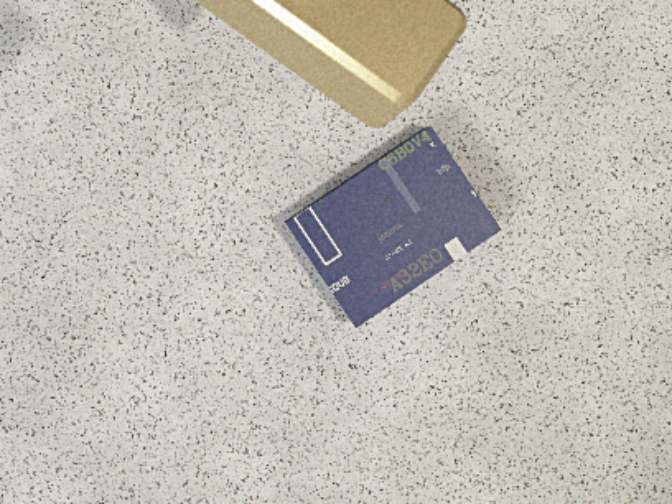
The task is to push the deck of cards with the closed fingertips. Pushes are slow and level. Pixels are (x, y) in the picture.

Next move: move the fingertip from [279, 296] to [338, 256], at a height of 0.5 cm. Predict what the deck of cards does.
It slides along with almost no turn.

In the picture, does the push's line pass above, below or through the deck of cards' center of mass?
Through it

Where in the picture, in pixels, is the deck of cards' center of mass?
[390, 225]

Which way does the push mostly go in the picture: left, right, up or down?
right
